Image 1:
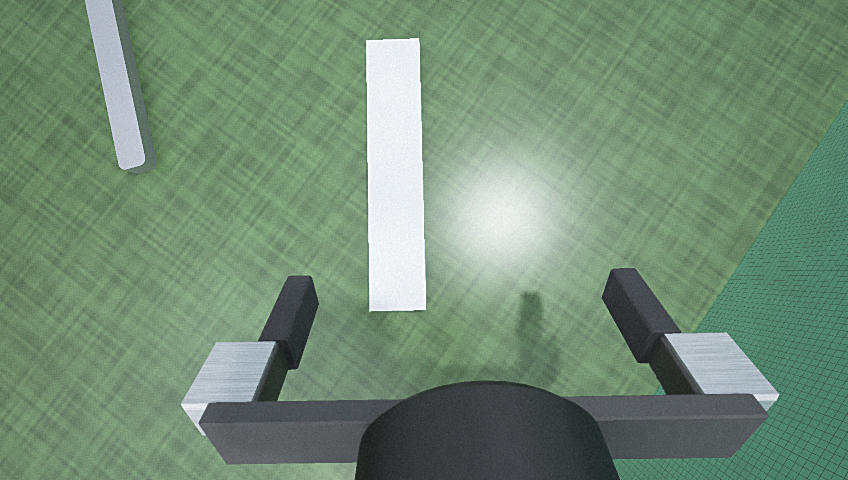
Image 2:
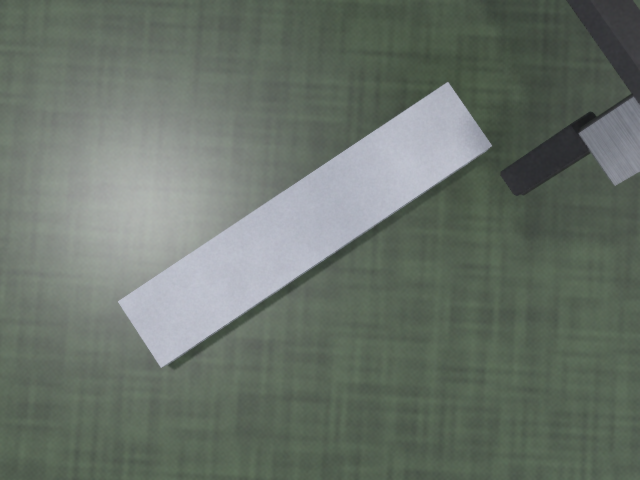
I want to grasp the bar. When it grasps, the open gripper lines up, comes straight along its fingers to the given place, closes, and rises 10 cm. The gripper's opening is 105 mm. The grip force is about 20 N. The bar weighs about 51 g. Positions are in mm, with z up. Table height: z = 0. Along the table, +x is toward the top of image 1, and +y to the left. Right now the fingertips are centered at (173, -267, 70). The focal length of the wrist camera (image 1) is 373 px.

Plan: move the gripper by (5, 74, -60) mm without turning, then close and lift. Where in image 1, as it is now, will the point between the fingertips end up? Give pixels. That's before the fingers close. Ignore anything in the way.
(311, 273)

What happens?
A finger hits the bar on the way in.

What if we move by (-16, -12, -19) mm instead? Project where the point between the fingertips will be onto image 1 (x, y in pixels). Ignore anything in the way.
(486, 323)

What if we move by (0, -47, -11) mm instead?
(579, 286)

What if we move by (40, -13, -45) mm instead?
(478, 202)

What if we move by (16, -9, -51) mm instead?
(470, 250)

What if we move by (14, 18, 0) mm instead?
(410, 249)

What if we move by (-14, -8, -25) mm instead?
(473, 318)

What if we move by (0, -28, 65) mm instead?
(636, 300)
